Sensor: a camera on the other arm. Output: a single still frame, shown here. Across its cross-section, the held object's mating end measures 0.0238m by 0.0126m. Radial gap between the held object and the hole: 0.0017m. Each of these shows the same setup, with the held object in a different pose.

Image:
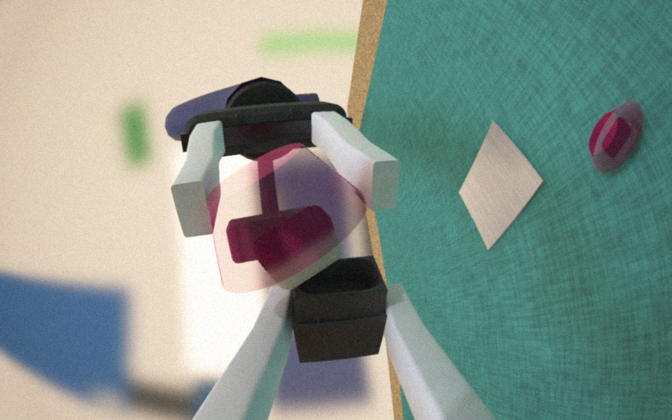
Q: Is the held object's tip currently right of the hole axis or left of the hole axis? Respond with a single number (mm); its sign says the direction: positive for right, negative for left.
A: -9.6

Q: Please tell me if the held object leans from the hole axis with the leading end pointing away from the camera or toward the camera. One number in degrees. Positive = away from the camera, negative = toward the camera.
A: 11
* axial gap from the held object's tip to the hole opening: 5.8 mm

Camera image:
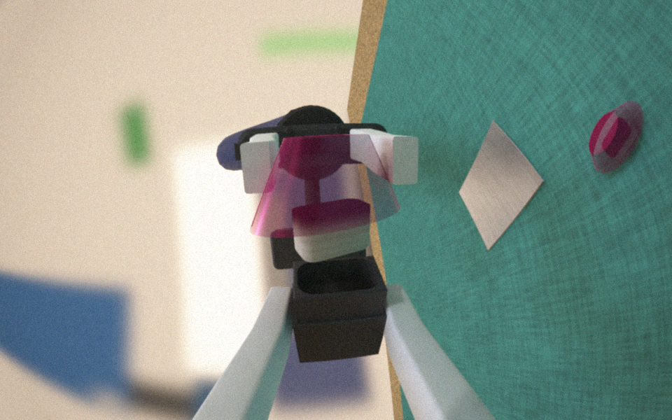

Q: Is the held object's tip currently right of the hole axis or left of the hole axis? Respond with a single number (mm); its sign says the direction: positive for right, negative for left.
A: -1.6

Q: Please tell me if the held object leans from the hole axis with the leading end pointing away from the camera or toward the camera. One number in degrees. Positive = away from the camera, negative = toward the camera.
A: -11
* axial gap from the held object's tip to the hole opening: 8.4 mm

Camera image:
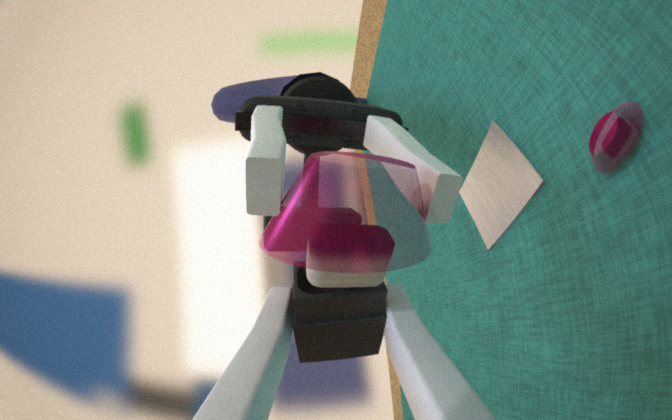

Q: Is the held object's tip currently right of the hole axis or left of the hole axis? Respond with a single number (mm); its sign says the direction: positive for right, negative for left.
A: 2.3

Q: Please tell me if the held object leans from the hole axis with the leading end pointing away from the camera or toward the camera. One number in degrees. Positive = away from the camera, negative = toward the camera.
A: -1
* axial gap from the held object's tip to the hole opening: 5.0 mm

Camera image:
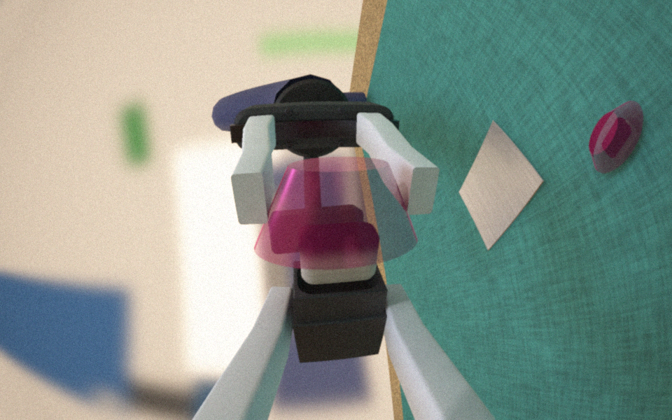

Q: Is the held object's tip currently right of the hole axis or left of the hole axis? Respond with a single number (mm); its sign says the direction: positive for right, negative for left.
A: 0.0

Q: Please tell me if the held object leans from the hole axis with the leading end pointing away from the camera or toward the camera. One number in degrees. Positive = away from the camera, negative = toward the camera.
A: 0
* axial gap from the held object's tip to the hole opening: 2.4 mm

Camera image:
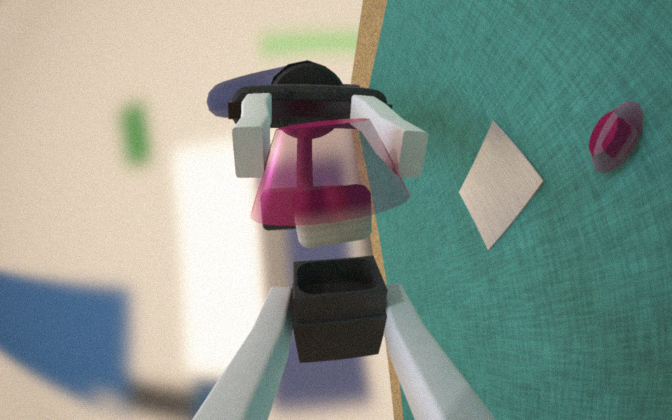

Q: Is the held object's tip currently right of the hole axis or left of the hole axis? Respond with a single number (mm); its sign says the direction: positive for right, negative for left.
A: -1.2

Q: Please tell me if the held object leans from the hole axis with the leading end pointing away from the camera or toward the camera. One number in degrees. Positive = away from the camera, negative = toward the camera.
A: -2
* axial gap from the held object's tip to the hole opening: 12.0 mm

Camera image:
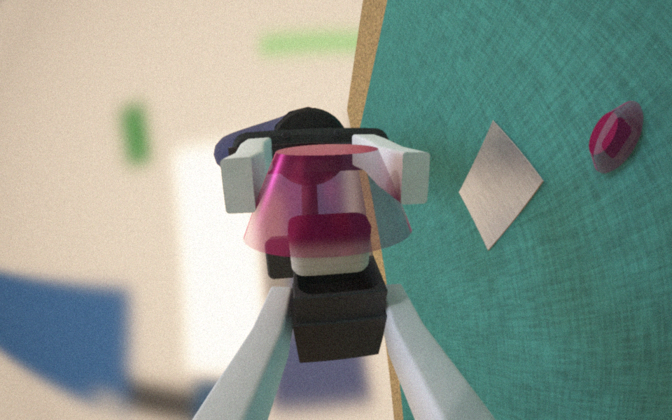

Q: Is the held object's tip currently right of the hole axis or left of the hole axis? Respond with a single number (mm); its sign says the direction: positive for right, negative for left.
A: -2.6

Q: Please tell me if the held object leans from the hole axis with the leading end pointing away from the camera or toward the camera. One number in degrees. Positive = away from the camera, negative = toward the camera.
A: -2
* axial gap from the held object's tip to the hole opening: 6.1 mm

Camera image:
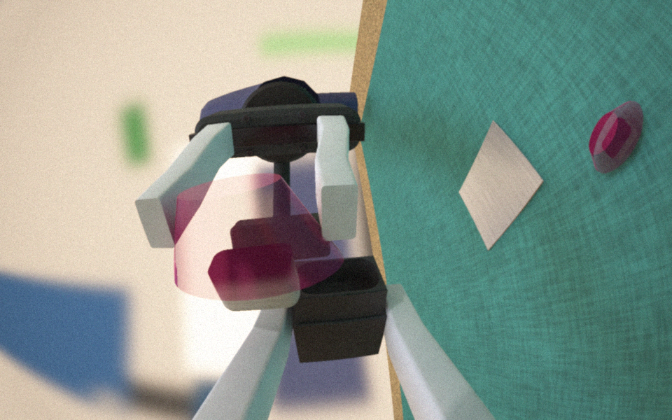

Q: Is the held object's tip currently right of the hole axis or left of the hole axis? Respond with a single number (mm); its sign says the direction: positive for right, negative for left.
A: -24.6
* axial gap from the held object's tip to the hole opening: 1.3 mm

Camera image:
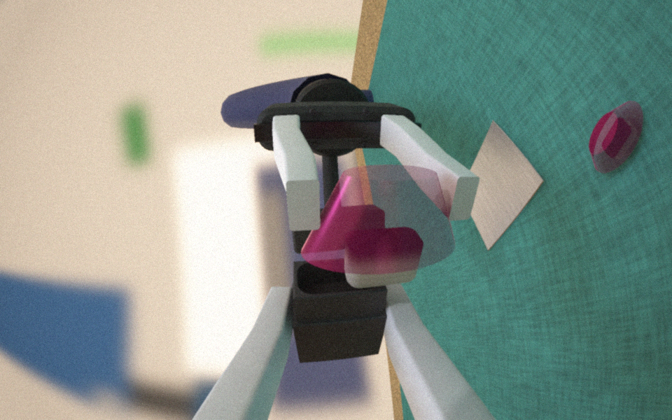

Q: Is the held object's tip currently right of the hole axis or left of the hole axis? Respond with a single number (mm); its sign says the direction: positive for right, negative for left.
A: 14.2

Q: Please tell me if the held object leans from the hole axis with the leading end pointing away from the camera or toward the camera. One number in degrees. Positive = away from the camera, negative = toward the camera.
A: 0
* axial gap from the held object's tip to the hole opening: 0.2 mm
